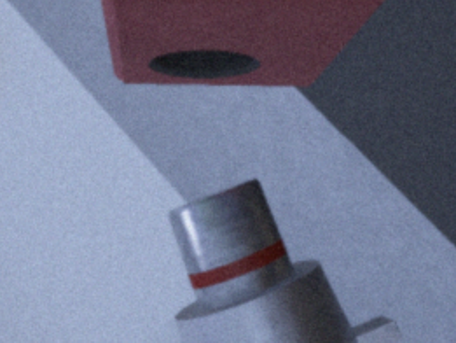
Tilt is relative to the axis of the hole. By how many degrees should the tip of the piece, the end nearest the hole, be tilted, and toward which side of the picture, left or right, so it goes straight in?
20° to the right
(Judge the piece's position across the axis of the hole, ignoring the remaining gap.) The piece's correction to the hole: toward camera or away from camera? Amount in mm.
Toward camera, 5.1 mm.
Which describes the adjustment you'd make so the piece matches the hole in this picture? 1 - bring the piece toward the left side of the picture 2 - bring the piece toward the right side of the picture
1
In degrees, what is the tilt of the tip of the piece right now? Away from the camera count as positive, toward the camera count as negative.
-6°
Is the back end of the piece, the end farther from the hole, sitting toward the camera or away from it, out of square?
Away from it
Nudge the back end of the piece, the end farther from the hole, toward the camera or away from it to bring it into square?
Toward the camera
